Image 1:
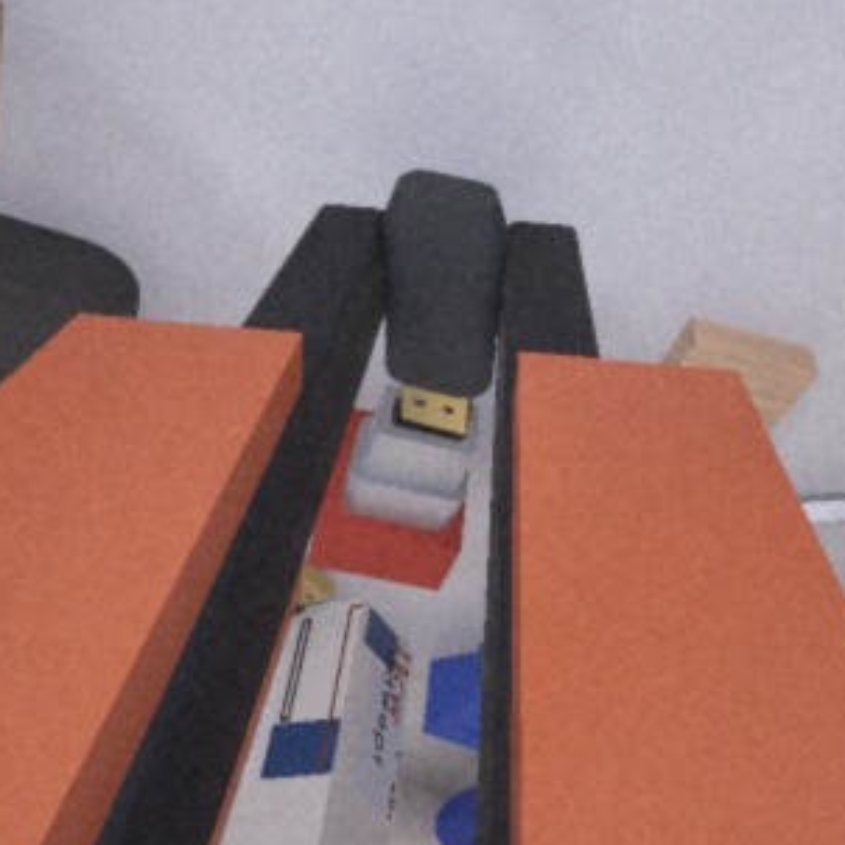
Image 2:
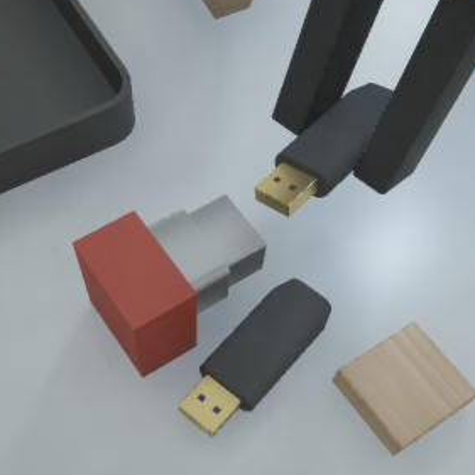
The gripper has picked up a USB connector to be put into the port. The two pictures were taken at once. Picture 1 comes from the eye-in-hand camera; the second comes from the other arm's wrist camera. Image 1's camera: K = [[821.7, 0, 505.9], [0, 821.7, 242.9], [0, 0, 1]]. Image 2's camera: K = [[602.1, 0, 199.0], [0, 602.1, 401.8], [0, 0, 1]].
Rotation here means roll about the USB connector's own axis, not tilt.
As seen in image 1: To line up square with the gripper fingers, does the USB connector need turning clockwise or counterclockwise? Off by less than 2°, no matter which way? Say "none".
Counterclockwise

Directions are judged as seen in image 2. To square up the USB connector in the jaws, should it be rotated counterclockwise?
No

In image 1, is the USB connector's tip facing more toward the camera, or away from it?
Away

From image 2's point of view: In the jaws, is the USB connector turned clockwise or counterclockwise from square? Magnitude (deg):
Counterclockwise, 11.9°

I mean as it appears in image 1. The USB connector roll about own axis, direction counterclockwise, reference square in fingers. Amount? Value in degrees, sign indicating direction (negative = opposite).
-11.9
